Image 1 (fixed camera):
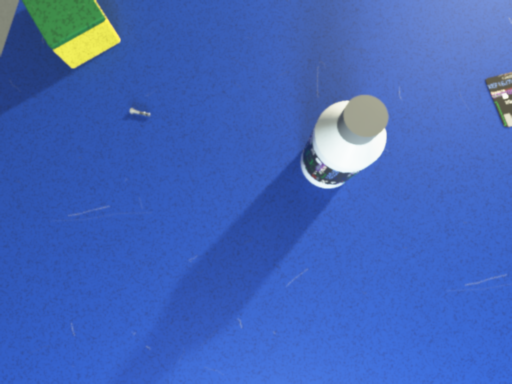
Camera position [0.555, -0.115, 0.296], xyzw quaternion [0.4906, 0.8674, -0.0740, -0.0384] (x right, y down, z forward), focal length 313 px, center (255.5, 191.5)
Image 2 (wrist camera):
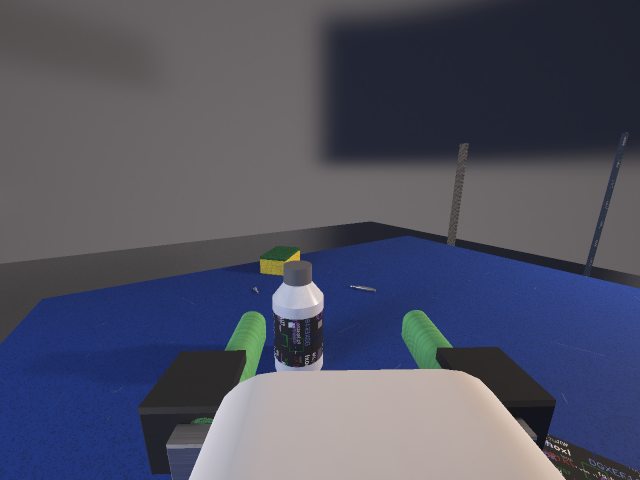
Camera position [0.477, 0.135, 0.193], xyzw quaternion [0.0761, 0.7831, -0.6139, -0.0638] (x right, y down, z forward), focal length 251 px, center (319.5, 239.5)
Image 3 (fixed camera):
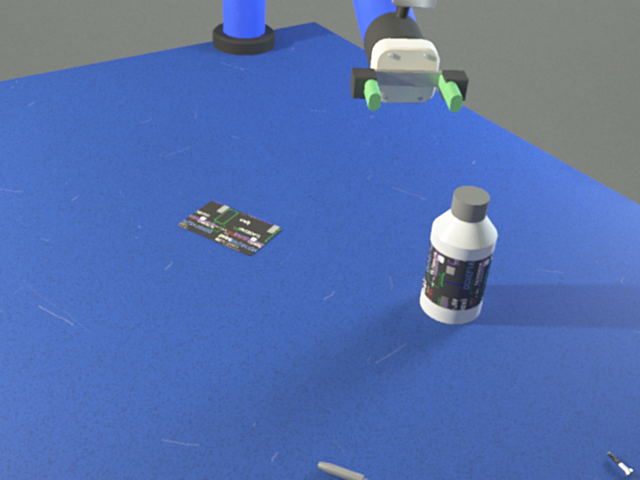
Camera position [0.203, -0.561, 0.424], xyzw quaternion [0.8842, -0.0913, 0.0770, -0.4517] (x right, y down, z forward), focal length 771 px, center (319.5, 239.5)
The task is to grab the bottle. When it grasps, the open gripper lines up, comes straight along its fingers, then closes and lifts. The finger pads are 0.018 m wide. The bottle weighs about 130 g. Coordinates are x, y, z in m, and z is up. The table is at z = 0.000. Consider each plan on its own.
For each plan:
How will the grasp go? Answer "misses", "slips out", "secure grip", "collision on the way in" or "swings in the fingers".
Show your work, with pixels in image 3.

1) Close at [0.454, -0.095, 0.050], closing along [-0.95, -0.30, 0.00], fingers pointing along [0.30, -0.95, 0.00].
Open fingertips: [429, 265] and [488, 245]
Their height above the table: 0.050 m
Way in: clear.
The fingers overlap it by 0.023 m from their tips.
Width at the pads: 0.050 m
Once gripped, the pads press on it about 10° from head-on.
Weight: about 130 g
Center of mass: [458, 260]
The pads can hold that.
Answer: secure grip

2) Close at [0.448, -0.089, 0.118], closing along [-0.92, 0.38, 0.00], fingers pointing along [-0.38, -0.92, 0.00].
Open fingertips: [423, 176] and [504, 187]
Their height above the table: 0.118 m
Way in: clear.
The fingers overlap it by 0.008 m from their tips.
They meet a corner or a slope.
That's too steep for friction to hold.
Answer: slips out

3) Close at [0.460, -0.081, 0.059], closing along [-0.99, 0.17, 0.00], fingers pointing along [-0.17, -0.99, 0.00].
Open fingertips: [425, 236] and [498, 236]
Their height above the table: 0.059 m
Way in: clear.
The fingers overlap it by 0.009 m from their tips.
They meet a corner or a slope.
That's too steep for friction to hold.
Answer: slips out

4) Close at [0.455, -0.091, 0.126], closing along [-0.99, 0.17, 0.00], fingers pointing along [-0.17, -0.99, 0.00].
Open fingertips: [435, 172] and [515, 173]
Their height above the table: 0.126 m
Way in: clear.
Between the pads: nothing. They close 0.007 m to the side of it.
Answer: misses
